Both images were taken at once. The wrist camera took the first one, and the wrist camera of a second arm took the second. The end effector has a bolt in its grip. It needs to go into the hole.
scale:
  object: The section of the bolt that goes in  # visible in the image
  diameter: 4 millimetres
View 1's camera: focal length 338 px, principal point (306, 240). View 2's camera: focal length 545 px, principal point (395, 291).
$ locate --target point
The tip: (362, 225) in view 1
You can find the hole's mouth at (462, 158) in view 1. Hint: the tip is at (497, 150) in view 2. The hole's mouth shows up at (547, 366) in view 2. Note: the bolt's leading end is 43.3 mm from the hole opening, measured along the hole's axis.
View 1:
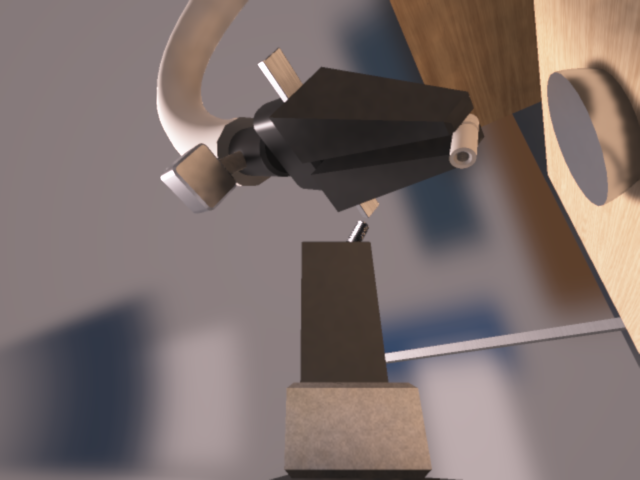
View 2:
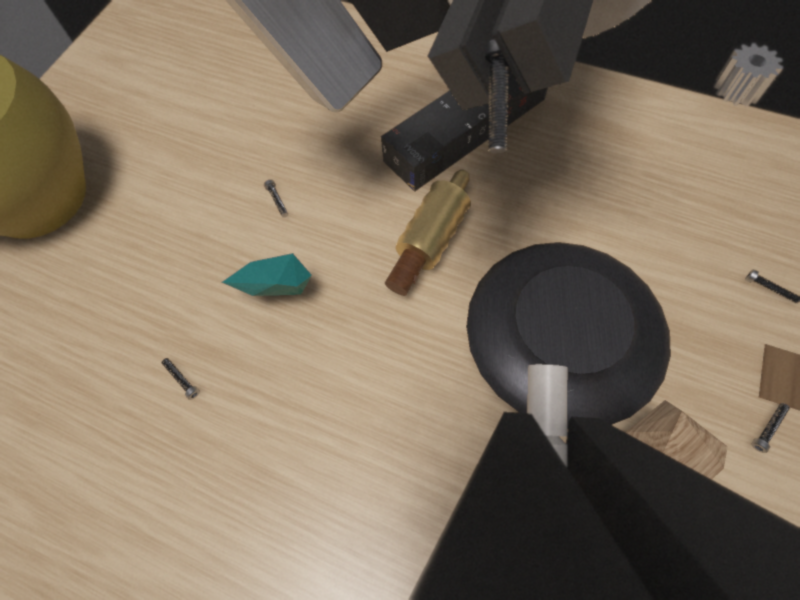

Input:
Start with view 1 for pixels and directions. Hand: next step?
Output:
Tilt the bolt's rear end 10 degrees right and 3 degrees closer to the camera, pivoting on its tip. Move the bolt 25.5 mm right and 2.9 mm farther from the camera. Then push it straight in.
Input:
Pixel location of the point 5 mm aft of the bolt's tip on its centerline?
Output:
(355, 237)
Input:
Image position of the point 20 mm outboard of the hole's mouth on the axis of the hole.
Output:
(458, 195)
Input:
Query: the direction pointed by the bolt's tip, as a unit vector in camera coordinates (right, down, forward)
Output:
[0.48, -0.73, 0.49]
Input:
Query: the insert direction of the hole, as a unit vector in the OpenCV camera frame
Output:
[0.34, -0.73, 0.59]
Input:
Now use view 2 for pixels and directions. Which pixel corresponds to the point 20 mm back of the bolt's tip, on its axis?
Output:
(499, 58)
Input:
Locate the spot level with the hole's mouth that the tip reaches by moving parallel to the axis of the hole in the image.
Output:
(490, 353)
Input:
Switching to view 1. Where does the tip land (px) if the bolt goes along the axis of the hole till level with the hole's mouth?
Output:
(390, 141)
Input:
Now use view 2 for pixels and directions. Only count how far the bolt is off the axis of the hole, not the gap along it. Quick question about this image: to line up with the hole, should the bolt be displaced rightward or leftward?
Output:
It should be displaced rightward.
